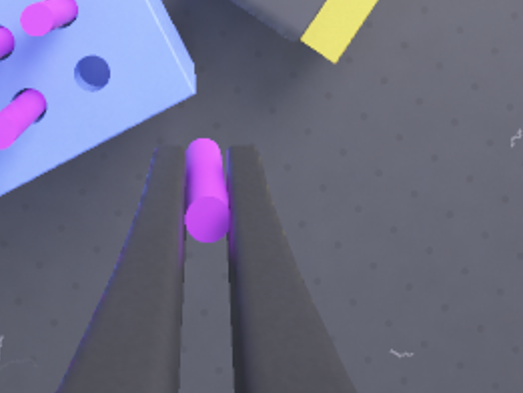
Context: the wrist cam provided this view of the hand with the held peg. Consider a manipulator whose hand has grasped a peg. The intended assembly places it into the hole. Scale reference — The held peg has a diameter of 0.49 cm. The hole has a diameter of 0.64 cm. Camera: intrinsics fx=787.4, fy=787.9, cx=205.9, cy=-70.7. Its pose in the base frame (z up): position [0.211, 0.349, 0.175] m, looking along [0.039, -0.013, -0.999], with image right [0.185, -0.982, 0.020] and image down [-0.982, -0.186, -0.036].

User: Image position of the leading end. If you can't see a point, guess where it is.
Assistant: (203, 155)

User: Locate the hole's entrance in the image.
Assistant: (92, 73)

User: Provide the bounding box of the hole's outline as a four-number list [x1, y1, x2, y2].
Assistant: [73, 55, 110, 91]

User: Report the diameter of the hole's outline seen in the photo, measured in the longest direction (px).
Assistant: 37

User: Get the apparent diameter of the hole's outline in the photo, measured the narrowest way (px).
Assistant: 36

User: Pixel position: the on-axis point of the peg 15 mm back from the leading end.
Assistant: (205, 186)

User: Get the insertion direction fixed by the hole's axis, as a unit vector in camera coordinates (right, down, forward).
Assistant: [-0.02, 0.04, 1.00]

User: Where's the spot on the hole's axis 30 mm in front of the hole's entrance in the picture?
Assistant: (64, 105)

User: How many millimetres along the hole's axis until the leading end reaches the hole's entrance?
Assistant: Unclear when looking along the axis: roughly 13 to 29 mm. A side view would settle it.

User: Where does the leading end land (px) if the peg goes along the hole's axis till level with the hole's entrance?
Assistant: (200, 118)

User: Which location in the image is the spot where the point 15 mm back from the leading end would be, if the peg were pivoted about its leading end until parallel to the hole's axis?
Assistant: (205, 186)

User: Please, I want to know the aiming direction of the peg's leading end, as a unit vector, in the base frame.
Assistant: [0.00, 0.00, -1.00]

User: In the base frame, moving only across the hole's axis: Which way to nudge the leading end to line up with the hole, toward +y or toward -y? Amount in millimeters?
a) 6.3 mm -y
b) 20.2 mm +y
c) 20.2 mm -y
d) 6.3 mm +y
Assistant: b

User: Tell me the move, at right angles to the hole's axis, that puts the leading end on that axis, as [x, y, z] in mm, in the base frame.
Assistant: [4.2, 20.2, 0.0]

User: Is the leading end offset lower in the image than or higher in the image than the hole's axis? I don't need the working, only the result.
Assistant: Lower

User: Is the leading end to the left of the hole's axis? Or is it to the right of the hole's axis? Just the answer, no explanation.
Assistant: Right

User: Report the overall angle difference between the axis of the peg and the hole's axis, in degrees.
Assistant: 0.2
